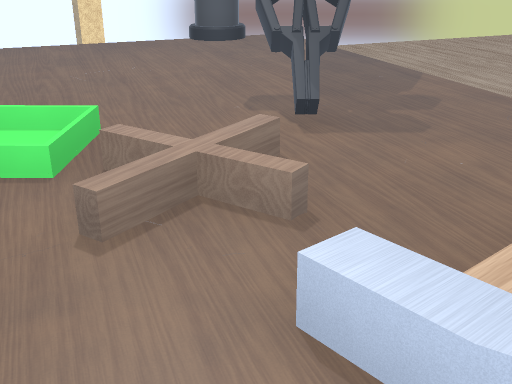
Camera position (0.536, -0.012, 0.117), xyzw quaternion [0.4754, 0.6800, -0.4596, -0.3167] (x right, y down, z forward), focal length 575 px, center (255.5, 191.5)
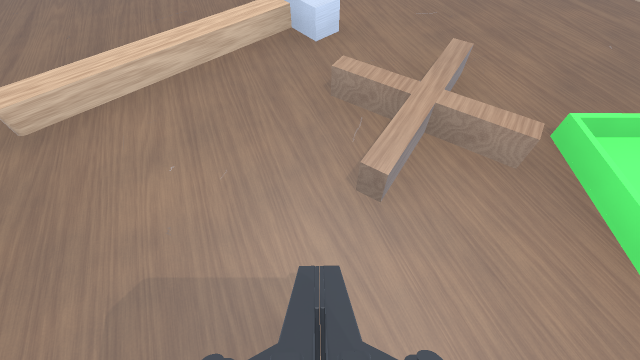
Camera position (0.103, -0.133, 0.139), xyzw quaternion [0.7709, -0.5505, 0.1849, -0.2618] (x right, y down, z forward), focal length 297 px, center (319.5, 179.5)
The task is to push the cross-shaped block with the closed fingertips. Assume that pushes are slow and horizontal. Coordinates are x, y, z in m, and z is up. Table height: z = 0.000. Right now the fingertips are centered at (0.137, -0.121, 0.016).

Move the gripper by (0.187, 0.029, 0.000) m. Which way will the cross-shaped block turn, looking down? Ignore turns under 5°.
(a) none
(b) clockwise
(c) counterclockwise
b
